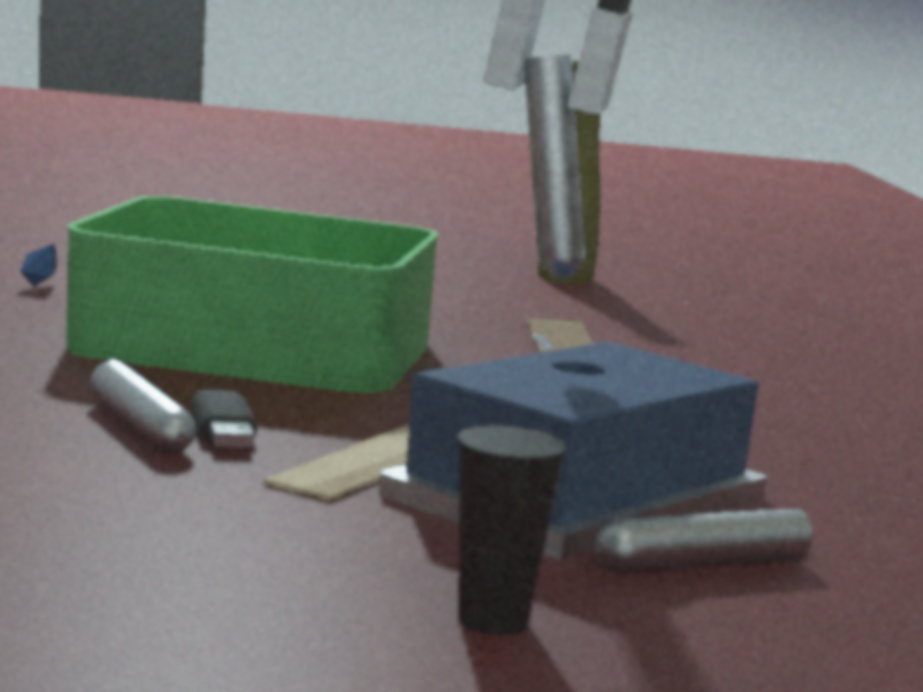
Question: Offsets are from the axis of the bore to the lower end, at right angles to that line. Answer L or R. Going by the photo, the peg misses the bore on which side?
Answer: L
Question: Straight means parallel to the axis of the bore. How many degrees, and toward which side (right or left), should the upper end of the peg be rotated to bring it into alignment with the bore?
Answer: 11° to the right
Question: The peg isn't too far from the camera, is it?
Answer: Yes, it is.
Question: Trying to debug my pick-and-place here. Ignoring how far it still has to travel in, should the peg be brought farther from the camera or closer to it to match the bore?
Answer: Closer
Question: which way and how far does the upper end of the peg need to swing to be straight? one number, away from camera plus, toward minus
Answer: -4°
